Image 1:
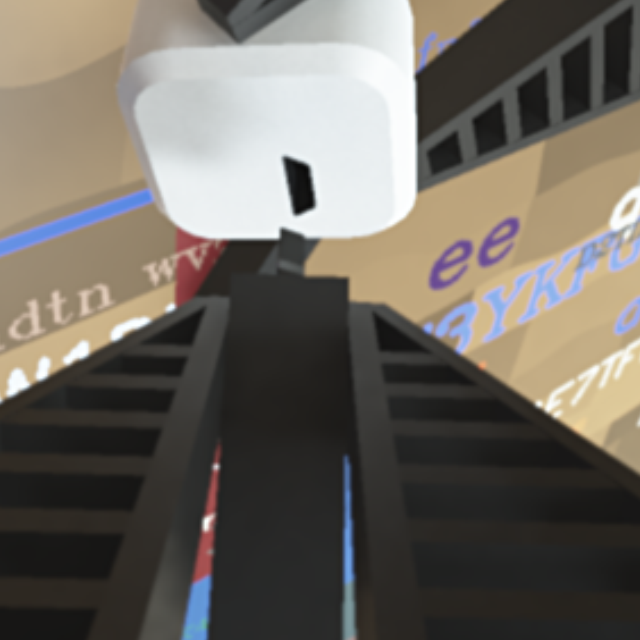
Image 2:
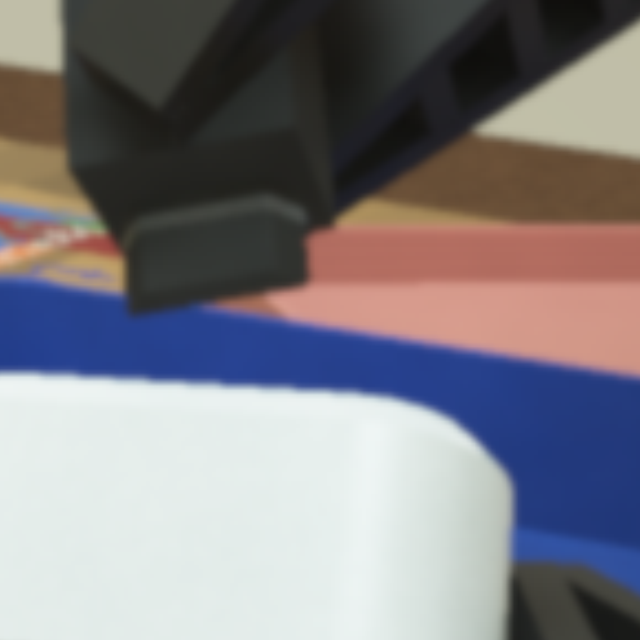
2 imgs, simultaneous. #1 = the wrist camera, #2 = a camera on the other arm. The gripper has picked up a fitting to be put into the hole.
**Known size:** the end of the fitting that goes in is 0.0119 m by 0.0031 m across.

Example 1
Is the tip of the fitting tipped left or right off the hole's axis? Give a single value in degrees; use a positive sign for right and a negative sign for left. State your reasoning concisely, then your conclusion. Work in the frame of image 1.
Tip at (292, 248)
30 mm back along its center line: (282, 503)
If it were straight, that would be at (273, 486)
The difference has a component of 10.4 px right
At about 9.64 px/mm, that's 10.4 / 9.64 = 1.1 mm
Its back end leans asin(1.1 / 30) = 2° that way, so its tip points left
=> -2

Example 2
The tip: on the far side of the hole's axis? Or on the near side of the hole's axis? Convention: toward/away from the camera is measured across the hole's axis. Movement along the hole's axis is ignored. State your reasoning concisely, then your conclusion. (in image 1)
Image 1: tip at (292, 248), hole at (300, 186)
Image 2: tip at (212, 292), hole at (144, 465)
Let g be the gap along the axis, d the offset away from image 1's camera, and s the offset to the right in image 1
s ≈ -0.4 mm
In image 1 it looks 7.4 mm out along the axis: 0.77 g + 0.64 d = 7.4
In image 2 it looks 2.6 mm across the axis (right is positive): -0.93 d - 0.36 s = 2.6
Solving: g = 11.8 mm, d = -2.6 mm
=> Near side

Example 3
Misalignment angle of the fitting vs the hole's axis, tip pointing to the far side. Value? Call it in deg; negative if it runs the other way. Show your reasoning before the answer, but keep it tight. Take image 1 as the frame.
Tip at (292, 248)
30 mm back along its center line: (282, 503)
If it were straight, that would be at (273, 486)
The difference has a component of 20.5 px to the far side
At about 3.82 px/mm, that's 20.5 / 3.82 = 5.4 mm
Its back end leans asin(5.4 / 30) = 10° that way, so its tip points to the near side
=> -10

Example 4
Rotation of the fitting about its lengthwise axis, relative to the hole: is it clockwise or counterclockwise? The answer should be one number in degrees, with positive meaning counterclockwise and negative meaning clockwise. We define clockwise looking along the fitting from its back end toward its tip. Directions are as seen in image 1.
-7

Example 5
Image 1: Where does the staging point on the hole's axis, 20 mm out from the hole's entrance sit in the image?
(290, 320)

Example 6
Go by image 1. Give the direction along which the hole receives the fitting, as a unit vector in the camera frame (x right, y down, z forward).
[0.04, -0.81, 0.58]

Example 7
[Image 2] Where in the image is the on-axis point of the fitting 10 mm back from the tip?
(203, 152)

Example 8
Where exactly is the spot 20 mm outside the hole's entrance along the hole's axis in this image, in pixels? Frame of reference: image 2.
(187, 174)

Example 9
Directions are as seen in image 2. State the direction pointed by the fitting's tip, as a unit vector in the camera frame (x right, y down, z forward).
[0.07, 0.92, -0.39]

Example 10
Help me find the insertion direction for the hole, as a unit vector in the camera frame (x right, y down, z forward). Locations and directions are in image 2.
[-0.11, 0.92, -0.38]

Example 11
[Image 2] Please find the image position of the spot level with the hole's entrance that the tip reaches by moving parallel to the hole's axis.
(188, 468)

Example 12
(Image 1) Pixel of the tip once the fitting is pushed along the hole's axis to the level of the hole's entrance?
(298, 173)

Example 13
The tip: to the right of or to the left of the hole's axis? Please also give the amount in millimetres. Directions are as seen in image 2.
2.6 mm right

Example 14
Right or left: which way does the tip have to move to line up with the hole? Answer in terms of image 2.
Left

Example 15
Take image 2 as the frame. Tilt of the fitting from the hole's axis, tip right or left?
Right
